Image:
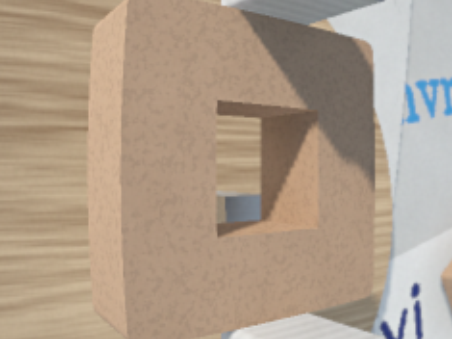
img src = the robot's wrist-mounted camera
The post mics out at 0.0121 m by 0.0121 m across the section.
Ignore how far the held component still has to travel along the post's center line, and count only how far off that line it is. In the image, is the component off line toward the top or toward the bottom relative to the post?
Toward the top
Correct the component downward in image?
Yes
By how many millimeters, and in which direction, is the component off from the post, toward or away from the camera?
17.2 mm toward the camera
